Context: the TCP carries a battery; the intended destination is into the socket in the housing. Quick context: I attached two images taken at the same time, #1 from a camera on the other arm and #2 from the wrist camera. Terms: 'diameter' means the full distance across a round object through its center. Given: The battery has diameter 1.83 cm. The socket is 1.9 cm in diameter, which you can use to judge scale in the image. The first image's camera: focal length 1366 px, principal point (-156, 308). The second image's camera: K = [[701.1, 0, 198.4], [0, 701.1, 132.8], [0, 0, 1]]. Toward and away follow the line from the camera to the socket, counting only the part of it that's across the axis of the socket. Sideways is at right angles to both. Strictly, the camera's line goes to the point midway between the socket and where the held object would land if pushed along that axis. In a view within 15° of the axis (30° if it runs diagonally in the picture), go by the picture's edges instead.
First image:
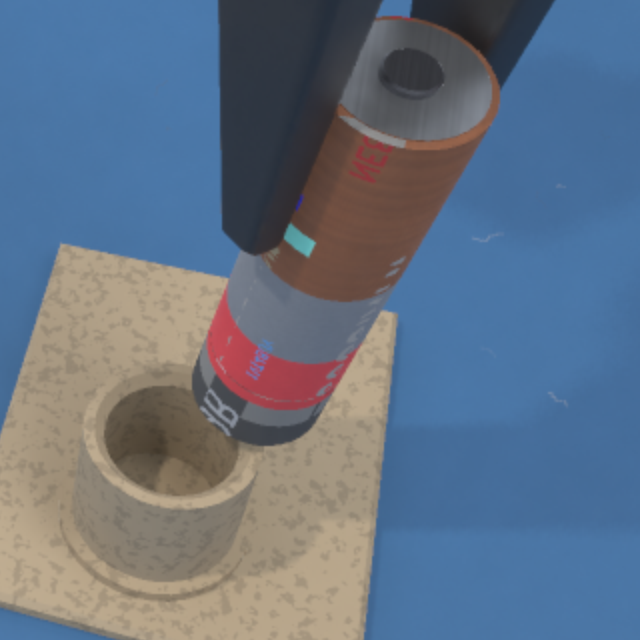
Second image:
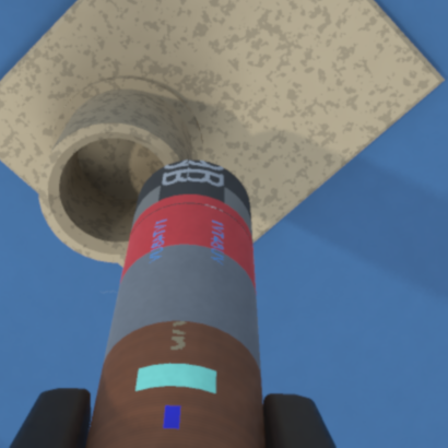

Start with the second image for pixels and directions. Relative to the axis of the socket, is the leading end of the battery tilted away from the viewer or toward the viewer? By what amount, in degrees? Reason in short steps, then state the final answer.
Leading end at (193, 208)
30 mm back along its center line: (184, 339)
If it were straight, that would be at (190, 314)
The difference has a component of 26.9 px away from the viewer
At about 7.04 px/mm, that's 26.9 / 7.04 = 3.8 mm
Its tail end leans asin(3.8 / 30) = 7° that way, so its leading end points toward the viewer
=> 7° toward

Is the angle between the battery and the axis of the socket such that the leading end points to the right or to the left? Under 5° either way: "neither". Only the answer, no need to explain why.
neither

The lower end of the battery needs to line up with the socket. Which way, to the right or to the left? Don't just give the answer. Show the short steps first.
Leading end at (193, 208), socket at (114, 195)
Gap along the axis ≈ 2.9 mm
Pushed straight in, it lands at (194, 201)
Its miss has a component of 79.4 px to the right
Scale that way ≈ 6.07 px/mm
Offset = 79.4 / 6.07 = 13.1 mm
=> Left

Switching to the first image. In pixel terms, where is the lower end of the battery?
(256, 389)

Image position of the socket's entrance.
(172, 432)

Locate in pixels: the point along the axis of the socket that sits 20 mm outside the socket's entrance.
(193, 345)

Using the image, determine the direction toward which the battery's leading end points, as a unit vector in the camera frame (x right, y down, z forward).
[0.01, 0.54, 0.84]

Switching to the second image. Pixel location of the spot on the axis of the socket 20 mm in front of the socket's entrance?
(97, 254)

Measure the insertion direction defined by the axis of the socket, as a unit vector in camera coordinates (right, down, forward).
[0.01, -0.33, 0.95]

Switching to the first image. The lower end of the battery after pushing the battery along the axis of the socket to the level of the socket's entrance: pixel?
(252, 401)
